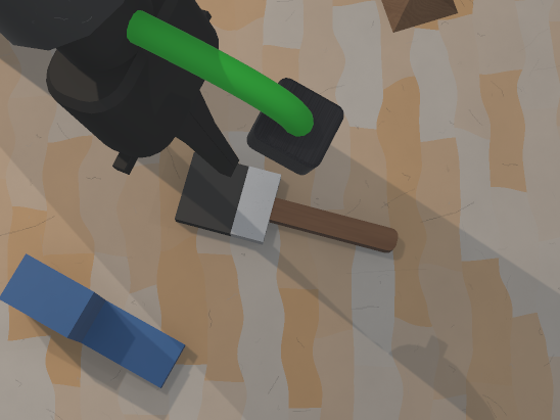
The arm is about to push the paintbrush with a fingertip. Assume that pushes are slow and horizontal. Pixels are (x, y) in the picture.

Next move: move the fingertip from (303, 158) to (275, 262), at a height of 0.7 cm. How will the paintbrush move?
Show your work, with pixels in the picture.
In the picture, it goes mostly down.
The center of mass is at (265, 208).
The push's line passes right of the center of mass.
Pushing down, right of the center of mass, turns it clockwise.
Answer: It slides, and turns clockwise by about 40° (seen from above).
